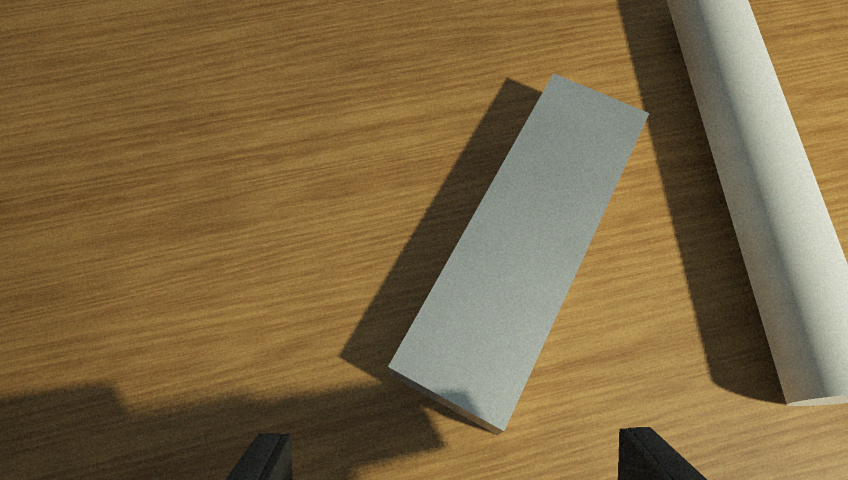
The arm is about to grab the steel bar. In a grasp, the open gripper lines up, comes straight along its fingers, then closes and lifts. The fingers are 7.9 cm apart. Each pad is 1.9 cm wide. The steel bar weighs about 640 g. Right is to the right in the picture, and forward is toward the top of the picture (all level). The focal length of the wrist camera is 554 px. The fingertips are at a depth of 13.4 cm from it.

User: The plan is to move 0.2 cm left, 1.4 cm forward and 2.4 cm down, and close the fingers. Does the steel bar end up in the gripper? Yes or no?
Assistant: No

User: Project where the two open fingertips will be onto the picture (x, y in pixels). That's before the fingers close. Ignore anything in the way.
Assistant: [305, 421] and [574, 417]

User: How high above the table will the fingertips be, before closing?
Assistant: 2.2 cm
